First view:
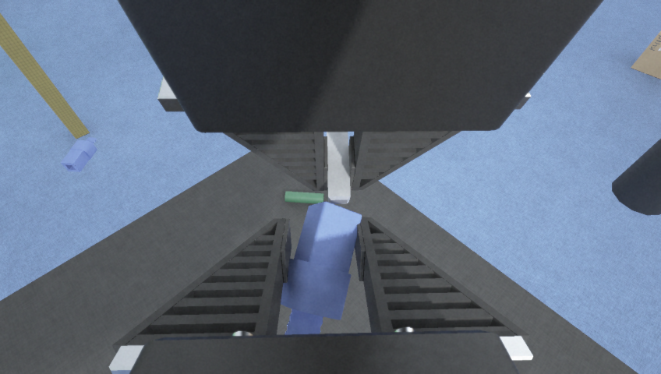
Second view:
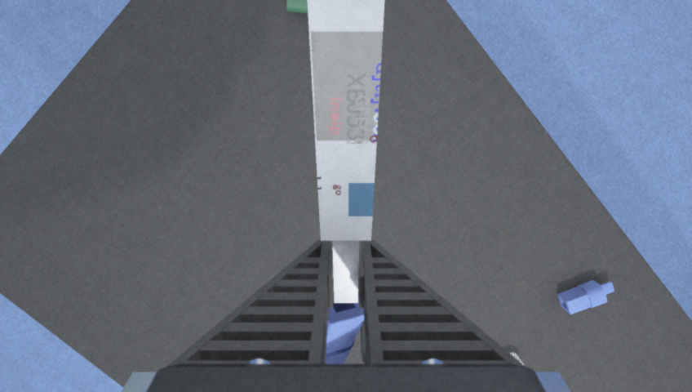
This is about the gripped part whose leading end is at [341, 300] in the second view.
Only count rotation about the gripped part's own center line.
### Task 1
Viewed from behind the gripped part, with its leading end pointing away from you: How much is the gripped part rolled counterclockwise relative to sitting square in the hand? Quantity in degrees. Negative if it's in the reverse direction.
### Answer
-26
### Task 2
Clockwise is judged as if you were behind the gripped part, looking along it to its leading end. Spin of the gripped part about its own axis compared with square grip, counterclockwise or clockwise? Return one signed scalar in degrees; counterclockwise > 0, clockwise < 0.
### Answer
-26
